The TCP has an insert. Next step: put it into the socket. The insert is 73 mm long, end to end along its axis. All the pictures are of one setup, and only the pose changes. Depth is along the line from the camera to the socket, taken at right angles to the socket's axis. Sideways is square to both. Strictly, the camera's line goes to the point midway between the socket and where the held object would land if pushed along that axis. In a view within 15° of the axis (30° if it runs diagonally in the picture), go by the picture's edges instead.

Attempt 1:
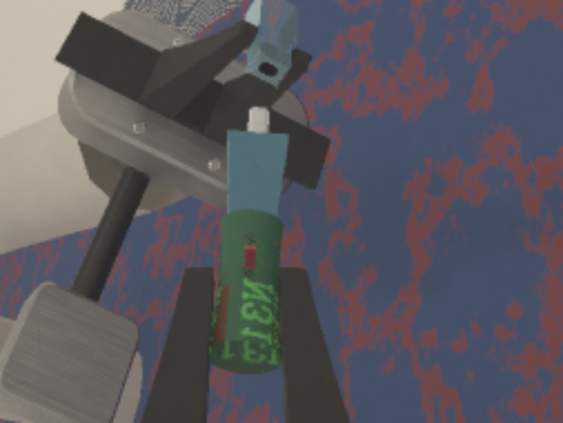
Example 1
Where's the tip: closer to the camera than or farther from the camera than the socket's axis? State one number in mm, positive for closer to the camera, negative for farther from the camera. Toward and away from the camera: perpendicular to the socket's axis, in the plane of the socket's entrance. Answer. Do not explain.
1.3

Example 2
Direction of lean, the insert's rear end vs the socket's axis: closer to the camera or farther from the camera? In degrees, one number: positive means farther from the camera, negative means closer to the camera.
0
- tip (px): (259, 112)
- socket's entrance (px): (268, 69)

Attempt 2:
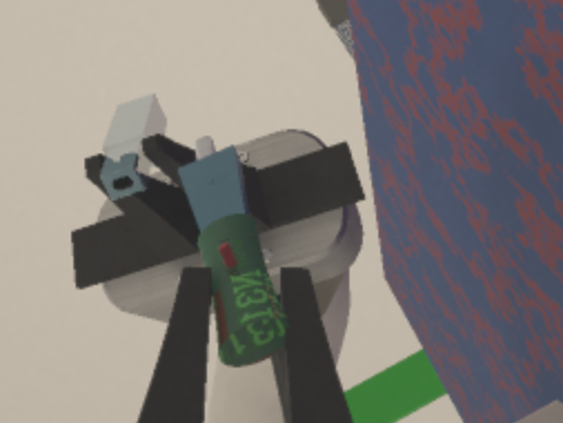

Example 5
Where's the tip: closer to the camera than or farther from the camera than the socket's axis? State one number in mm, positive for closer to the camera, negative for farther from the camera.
21.9

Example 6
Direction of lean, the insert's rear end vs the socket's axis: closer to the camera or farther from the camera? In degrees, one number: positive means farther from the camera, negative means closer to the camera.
-6
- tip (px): (203, 141)
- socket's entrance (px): (122, 183)

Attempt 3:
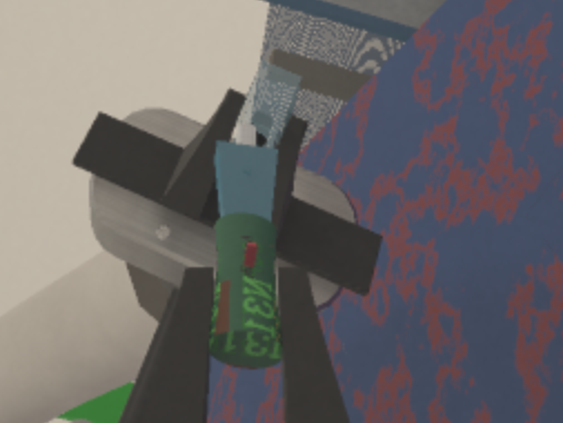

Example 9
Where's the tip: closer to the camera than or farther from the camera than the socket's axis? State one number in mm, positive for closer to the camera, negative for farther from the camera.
2.8

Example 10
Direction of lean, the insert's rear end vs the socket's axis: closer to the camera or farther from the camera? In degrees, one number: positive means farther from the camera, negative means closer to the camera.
1
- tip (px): (246, 128)
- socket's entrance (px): (255, 138)

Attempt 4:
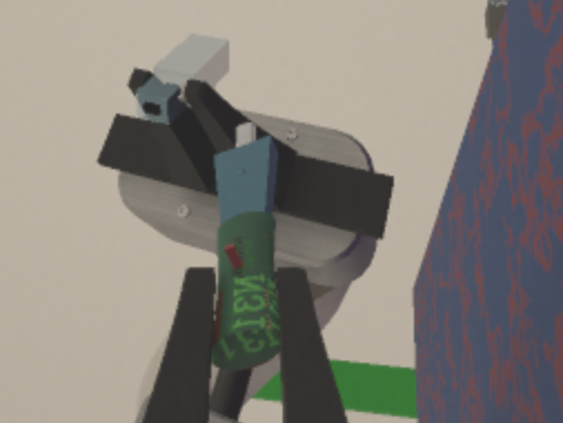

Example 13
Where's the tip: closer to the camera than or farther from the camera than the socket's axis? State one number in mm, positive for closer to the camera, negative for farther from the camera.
20.1

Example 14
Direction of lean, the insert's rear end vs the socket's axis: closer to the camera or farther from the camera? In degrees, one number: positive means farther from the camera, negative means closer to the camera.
-15
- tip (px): (246, 128)
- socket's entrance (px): (152, 108)

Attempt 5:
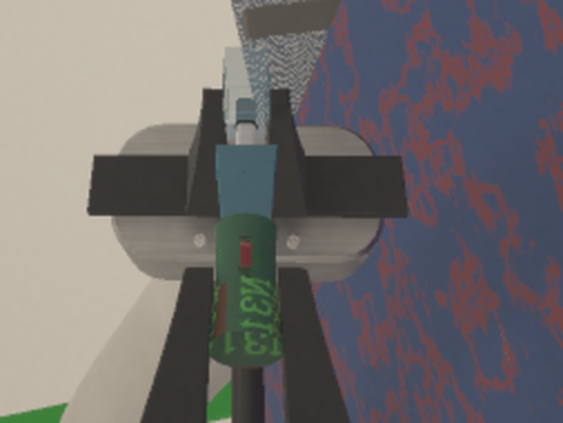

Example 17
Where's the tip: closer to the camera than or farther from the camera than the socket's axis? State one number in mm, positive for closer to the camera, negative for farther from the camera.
0.0

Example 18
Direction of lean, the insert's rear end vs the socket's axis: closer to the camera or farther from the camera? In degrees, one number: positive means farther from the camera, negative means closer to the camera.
0
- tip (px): (246, 128)
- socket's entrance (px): (246, 126)

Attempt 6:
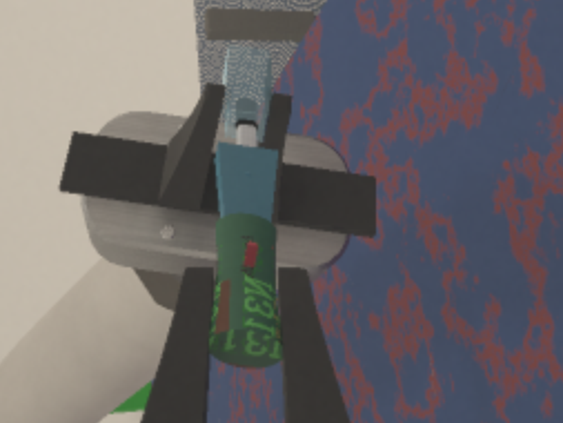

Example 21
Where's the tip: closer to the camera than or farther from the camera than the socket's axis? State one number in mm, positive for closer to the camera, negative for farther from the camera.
-0.1

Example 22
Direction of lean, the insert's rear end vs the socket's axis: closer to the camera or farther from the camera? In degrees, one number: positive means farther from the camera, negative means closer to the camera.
0
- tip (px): (246, 129)
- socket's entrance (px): (246, 126)

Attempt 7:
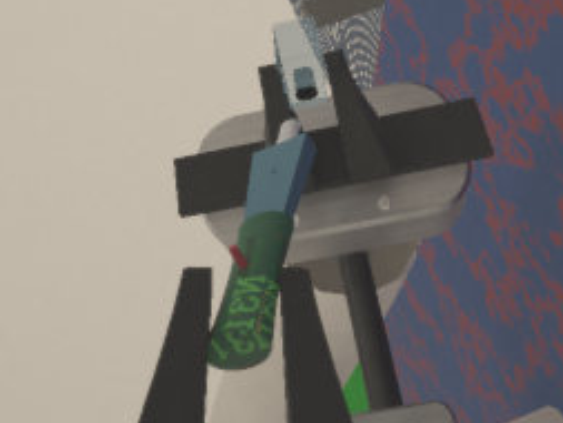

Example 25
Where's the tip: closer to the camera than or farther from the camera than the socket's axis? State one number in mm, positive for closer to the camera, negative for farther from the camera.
-5.0

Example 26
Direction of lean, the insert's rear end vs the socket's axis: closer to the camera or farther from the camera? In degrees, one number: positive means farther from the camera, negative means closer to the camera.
0
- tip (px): (290, 124)
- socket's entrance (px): (306, 93)

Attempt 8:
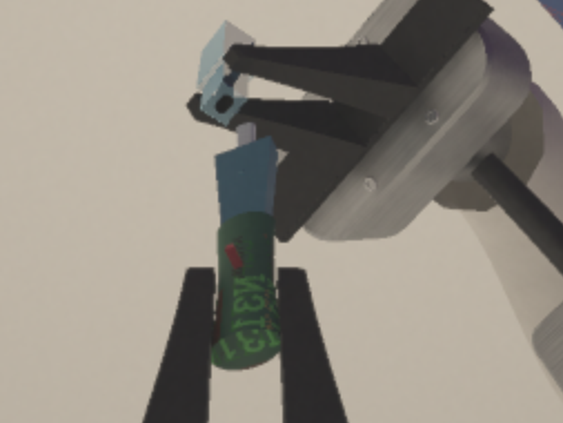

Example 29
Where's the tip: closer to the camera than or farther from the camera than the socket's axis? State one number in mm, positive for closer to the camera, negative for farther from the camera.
-4.2

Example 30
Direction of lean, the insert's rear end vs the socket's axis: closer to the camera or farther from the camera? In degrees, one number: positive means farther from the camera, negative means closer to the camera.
0
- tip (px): (246, 128)
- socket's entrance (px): (224, 104)
